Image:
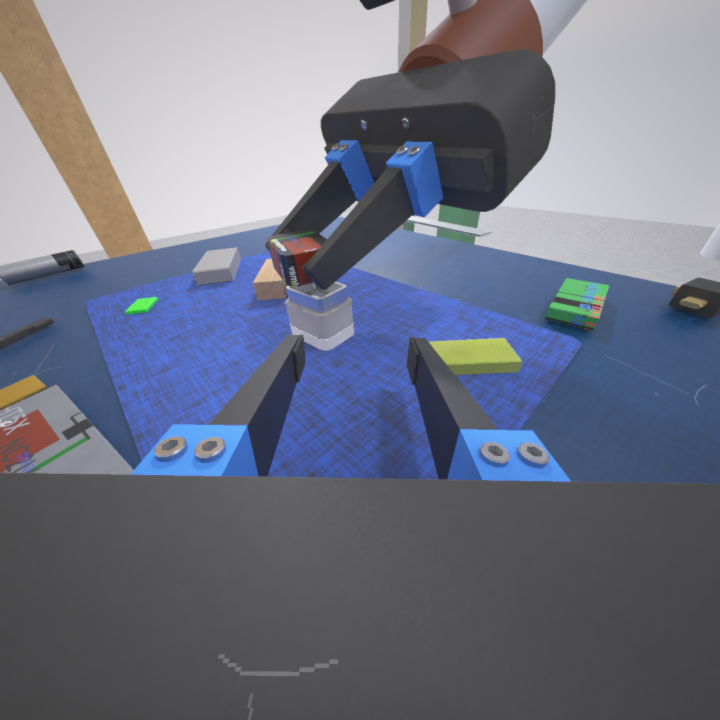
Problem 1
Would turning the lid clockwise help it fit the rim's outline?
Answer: No.
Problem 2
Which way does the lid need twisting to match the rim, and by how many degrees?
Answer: Counterclockwise, 22°
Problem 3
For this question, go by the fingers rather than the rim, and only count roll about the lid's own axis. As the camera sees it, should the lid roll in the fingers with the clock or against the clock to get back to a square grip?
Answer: against the clock
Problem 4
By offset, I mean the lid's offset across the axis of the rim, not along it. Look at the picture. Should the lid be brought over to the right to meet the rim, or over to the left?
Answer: right
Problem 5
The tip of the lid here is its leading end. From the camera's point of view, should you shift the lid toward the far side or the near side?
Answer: The far side
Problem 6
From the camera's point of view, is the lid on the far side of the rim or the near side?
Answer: The near side
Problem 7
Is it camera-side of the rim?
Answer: Yes.
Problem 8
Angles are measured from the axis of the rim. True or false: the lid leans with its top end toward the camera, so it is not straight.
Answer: True
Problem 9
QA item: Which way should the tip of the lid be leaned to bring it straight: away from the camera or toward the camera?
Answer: The tip should be leaned 3° toward the camera.
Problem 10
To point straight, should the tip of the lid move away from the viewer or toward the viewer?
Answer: toward
